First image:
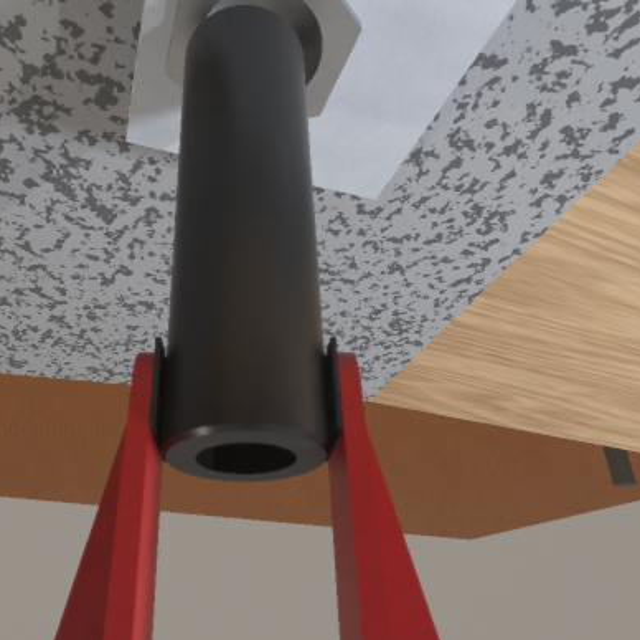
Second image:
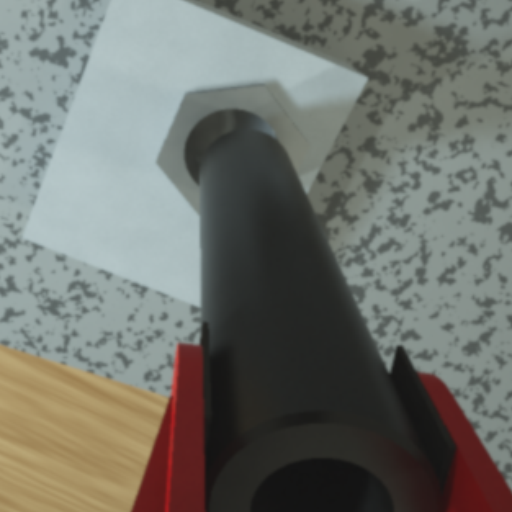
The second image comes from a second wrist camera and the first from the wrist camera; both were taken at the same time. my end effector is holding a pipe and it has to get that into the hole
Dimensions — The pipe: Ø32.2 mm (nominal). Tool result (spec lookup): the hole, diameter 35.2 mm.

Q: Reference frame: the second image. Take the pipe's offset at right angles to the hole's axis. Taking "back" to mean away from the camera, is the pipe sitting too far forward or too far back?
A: too far back
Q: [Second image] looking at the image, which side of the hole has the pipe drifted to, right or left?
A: right
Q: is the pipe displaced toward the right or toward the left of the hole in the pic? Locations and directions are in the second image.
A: toward the right
